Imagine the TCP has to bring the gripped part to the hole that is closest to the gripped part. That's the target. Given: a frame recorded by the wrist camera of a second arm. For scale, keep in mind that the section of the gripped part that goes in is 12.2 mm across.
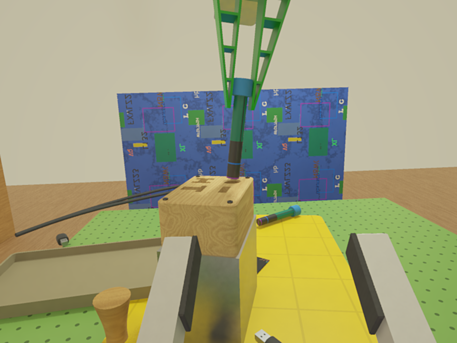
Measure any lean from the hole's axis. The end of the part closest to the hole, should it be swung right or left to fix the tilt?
It should be swung right.
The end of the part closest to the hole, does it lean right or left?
It leans left.
